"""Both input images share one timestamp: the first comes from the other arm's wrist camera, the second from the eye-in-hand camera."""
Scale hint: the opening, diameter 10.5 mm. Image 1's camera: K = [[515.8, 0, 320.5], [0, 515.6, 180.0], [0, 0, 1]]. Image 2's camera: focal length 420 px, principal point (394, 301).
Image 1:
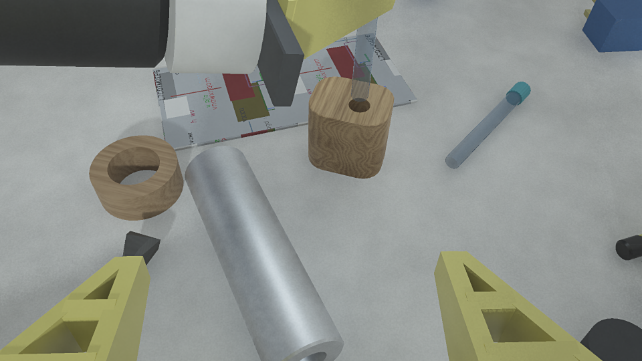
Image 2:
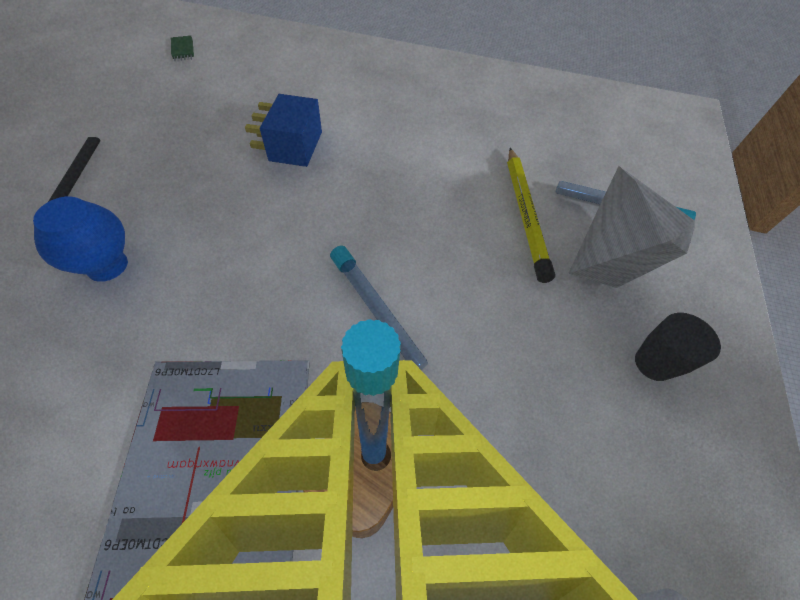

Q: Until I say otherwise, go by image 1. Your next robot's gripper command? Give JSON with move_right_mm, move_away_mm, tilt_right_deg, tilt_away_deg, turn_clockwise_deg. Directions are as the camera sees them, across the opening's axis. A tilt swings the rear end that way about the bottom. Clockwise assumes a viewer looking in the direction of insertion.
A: {"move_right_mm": 0.3, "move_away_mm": -0.7, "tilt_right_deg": 0, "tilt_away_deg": 0, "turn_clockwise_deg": 0}
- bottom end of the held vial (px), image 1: (359, 96)
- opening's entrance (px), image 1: (359, 105)
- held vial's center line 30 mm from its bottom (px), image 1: (365, 43)
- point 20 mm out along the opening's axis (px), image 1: (362, 71)
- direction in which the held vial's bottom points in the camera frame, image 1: [-0.02, 0.65, 0.76]
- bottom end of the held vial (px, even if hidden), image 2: (373, 451)
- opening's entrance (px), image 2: (376, 454)
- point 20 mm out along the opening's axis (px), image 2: (375, 440)
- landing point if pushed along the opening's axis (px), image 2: (373, 454)
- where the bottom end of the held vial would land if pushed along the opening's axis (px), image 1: (358, 104)
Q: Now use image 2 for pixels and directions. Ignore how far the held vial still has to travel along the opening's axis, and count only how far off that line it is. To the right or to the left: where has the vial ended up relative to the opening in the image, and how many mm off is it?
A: To the left, 1 mm
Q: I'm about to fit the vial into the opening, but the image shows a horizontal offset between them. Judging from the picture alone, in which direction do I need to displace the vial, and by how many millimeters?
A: Right, 1 mm.
